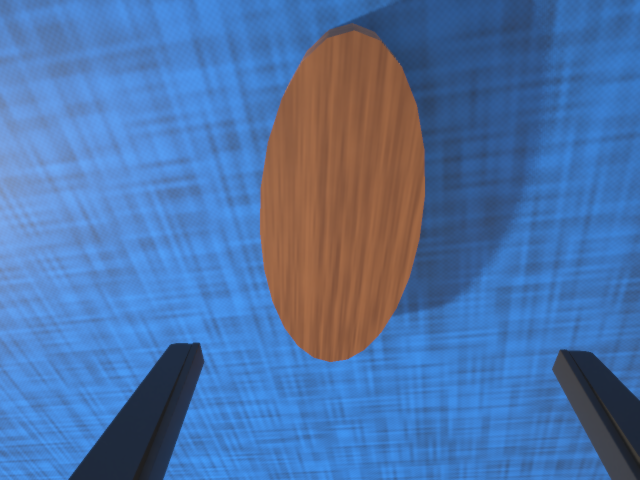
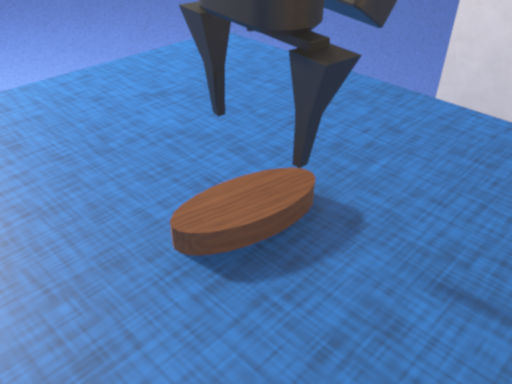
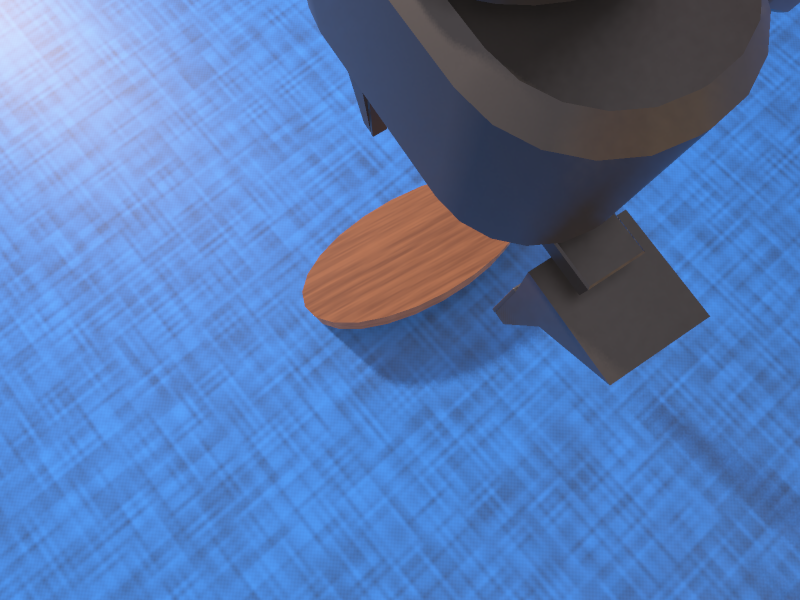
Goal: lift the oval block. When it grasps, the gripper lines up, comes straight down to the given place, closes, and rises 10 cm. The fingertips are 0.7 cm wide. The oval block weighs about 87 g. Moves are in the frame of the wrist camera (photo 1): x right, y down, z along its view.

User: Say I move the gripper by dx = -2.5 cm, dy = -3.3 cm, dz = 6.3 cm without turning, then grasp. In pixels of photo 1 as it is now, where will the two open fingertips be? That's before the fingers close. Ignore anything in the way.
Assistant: (183, 230) and (403, 231)

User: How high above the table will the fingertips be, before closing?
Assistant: 1.3 cm

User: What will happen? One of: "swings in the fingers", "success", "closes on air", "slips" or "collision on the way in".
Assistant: collision on the way in

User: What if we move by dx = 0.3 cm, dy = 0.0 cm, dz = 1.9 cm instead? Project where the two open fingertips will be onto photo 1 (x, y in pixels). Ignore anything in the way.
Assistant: (228, 335) and (528, 340)

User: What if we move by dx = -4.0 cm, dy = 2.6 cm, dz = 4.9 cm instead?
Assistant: (131, 385) and (369, 390)

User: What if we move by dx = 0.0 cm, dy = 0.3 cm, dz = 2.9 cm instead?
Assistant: (227, 338) and (504, 343)

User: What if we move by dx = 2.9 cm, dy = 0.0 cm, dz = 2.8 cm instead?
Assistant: (315, 328) and (597, 333)
